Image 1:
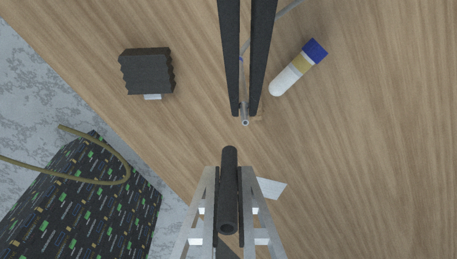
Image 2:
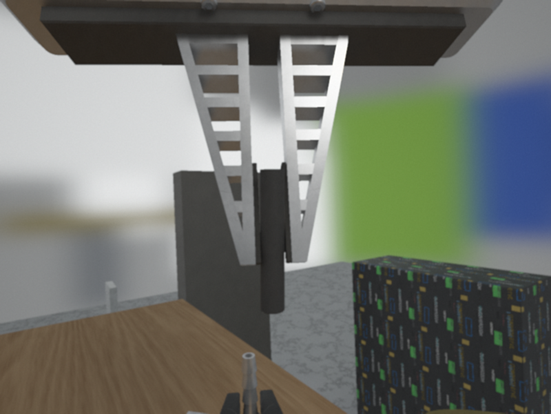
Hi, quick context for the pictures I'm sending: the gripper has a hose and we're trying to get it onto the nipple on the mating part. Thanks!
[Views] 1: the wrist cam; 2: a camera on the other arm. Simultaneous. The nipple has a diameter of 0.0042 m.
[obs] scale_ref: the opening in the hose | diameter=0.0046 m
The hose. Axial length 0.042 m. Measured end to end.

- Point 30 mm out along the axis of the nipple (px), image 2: (244, 243)
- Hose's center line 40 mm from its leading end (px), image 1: (227, 223)
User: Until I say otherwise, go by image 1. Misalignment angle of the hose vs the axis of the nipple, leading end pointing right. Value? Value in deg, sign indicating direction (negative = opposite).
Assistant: 1
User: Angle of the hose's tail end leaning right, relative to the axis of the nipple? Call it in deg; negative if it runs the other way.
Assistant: -1
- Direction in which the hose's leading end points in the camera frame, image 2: [0.00, 1.00, 0.04]
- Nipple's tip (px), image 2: (248, 355)
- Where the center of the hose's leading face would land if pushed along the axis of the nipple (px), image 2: (273, 335)
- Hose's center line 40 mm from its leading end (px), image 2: (272, 176)
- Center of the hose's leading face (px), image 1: (229, 151)
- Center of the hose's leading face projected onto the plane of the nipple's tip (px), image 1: (229, 141)
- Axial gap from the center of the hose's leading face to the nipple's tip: 7.8 mm
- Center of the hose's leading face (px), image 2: (272, 310)
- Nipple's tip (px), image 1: (245, 122)
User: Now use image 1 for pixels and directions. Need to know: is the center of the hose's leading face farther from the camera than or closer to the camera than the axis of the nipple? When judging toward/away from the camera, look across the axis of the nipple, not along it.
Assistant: Farther
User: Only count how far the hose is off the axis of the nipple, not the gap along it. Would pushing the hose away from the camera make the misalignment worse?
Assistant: Yes
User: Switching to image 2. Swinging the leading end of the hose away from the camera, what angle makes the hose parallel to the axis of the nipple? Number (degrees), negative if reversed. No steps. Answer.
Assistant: 1
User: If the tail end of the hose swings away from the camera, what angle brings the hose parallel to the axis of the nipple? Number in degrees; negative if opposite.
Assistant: -1
